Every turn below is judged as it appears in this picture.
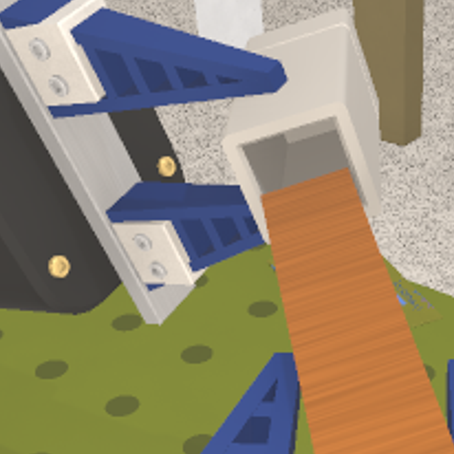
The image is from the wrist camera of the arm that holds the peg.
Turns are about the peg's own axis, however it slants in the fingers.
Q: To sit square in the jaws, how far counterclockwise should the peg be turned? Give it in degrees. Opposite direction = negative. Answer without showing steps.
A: -16

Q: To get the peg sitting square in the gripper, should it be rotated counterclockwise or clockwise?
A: clockwise
